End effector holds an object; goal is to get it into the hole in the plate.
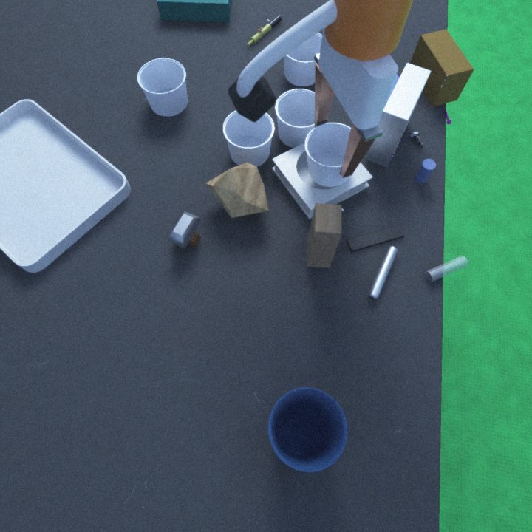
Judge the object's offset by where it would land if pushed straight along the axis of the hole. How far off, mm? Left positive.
-9 mm
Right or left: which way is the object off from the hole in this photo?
It's off to the right.
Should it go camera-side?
No.
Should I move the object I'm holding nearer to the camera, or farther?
I should move it farther.
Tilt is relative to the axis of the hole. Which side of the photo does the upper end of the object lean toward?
The left.
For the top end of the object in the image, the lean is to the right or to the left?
left
